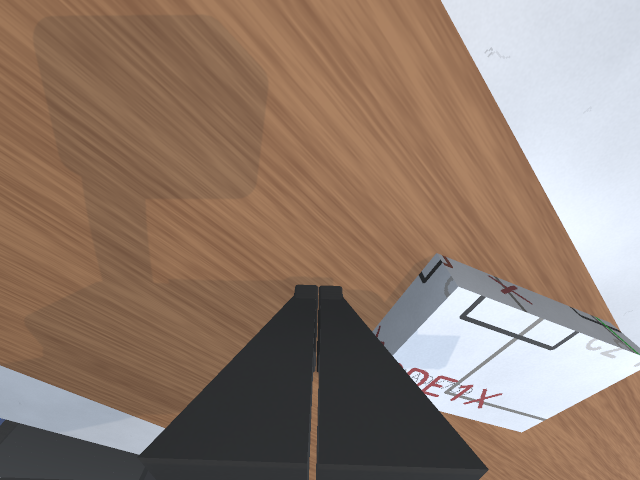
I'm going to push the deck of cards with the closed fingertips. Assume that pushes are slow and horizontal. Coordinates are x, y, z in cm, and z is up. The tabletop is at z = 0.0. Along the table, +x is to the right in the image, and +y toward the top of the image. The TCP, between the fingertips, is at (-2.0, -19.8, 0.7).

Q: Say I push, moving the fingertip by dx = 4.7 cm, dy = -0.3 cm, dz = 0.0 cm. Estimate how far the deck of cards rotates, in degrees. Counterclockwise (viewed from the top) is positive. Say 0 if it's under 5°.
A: -14
